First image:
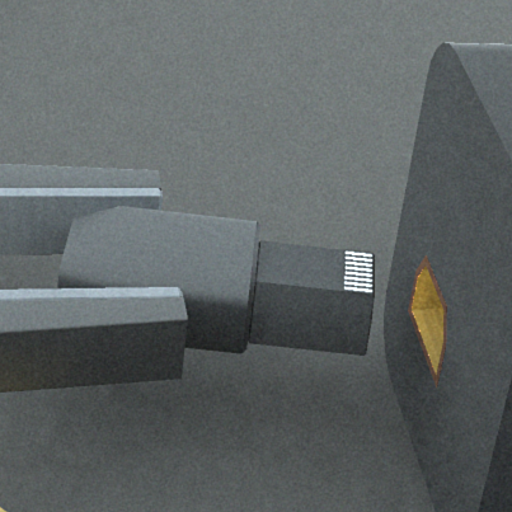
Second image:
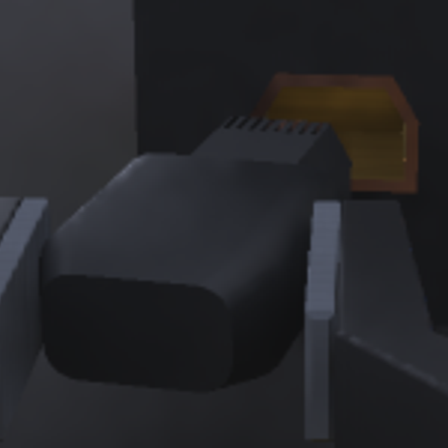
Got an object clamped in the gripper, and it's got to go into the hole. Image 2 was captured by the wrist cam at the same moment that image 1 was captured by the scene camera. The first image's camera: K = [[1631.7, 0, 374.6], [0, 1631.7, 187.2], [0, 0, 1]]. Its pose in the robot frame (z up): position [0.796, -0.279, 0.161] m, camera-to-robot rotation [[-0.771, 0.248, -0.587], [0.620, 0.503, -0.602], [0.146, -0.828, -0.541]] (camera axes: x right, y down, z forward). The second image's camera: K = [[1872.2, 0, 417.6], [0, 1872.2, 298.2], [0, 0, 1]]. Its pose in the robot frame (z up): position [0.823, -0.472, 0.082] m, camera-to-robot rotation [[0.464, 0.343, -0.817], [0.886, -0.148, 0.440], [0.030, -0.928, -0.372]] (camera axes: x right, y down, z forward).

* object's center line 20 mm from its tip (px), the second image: (219, 236)
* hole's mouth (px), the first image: (429, 314)
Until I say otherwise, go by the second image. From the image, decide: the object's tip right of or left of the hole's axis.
left
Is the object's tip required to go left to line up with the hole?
no
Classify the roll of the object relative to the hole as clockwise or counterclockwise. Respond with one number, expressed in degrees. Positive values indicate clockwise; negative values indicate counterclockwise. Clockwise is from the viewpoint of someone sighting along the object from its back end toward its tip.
-1
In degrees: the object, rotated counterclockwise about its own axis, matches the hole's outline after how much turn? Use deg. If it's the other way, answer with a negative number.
-1
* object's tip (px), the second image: (281, 164)
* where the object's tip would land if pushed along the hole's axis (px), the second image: (284, 141)
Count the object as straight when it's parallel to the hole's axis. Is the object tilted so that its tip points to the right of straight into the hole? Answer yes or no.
yes
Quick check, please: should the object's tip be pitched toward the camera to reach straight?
No
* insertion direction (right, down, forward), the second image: [-0.02, -0.37, 0.93]
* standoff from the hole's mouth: 0.70 cm
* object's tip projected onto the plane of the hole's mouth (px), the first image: (419, 298)
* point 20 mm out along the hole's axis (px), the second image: (329, 200)
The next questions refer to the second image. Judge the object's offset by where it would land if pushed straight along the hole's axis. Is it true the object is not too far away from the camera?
No
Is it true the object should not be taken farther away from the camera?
Yes
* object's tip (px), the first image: (370, 299)
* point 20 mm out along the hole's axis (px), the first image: (282, 317)
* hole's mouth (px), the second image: (333, 133)
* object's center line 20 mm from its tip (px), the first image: (223, 283)
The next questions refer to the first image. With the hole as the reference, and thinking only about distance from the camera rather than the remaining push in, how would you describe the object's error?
Further from the camera than the target
